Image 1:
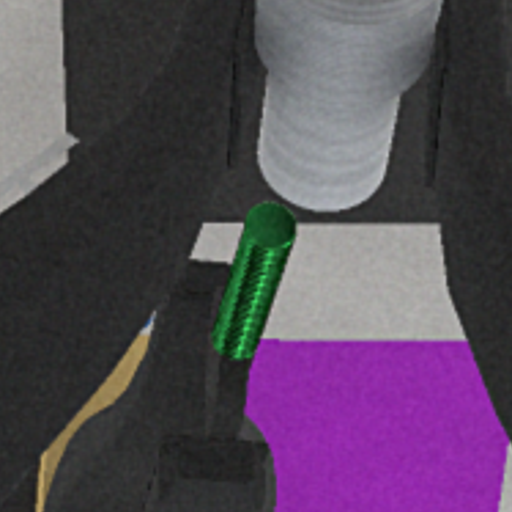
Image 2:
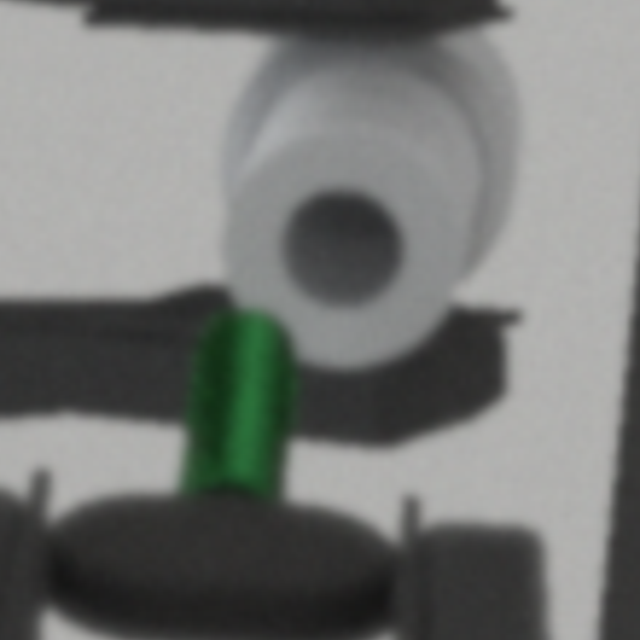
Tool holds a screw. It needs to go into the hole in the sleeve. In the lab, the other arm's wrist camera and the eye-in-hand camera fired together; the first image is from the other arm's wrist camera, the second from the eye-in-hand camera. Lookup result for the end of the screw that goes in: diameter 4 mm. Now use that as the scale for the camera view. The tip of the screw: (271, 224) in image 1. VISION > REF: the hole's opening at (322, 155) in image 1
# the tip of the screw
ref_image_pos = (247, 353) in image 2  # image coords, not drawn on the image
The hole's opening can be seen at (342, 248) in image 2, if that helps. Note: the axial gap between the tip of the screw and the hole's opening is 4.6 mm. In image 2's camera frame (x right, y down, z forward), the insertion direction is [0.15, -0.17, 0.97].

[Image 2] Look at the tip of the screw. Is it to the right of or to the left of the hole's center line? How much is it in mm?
Left, 3.3 mm

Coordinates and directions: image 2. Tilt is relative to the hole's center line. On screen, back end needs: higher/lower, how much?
Higher, 5°

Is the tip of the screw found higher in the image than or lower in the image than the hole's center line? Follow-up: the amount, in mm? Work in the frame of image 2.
Lower, 3.1 mm

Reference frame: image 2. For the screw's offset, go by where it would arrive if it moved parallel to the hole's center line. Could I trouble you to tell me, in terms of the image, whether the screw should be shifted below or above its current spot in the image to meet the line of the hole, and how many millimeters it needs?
Above, 3.1 mm
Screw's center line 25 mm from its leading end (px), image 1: (221, 379)
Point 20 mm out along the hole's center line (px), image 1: (297, 303)
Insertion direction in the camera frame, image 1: [0.08, -0.72, -0.69]
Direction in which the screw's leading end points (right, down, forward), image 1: [0.16, -0.67, -0.72]
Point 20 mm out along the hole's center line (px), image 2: (299, 381)
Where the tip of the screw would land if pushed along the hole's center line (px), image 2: (258, 323)
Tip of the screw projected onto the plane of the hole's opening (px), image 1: (277, 188)

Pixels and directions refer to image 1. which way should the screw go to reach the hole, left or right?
right

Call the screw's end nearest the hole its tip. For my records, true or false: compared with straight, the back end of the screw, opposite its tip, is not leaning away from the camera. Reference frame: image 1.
False
